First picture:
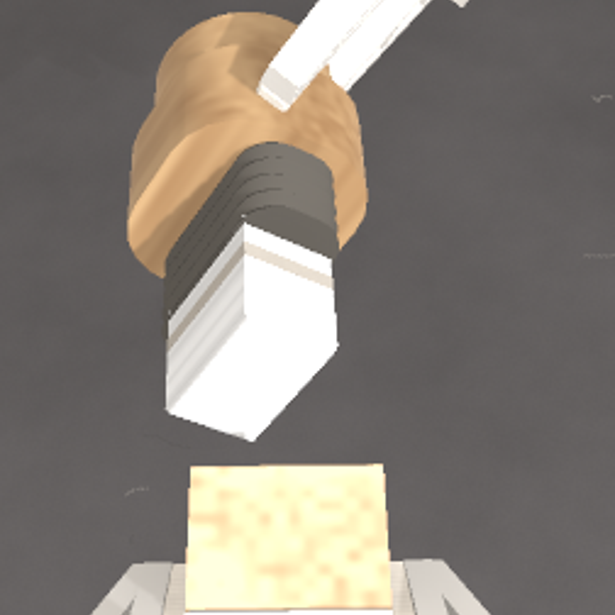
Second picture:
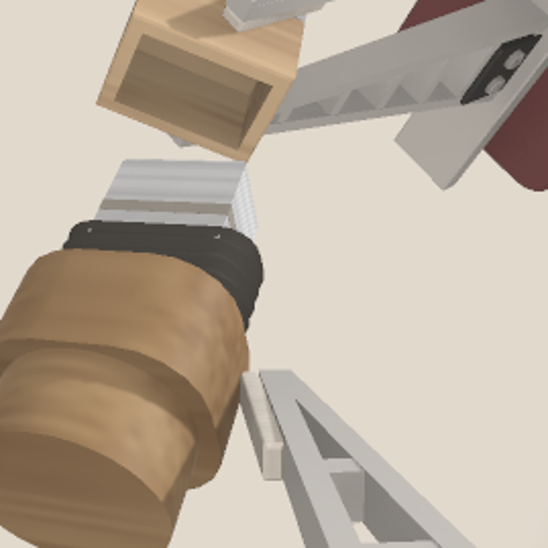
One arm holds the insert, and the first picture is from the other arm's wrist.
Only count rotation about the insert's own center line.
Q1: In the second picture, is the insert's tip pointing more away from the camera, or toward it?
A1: away
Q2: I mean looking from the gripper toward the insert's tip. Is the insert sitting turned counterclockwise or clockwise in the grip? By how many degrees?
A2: counterclockwise, 13 degrees
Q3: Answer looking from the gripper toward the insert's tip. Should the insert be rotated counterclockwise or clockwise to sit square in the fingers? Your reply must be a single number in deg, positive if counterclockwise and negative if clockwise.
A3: -13
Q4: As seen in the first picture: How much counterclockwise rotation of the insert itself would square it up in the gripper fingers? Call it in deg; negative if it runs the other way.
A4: 13
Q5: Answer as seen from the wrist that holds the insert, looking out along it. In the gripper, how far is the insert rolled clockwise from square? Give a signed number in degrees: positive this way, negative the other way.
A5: -13
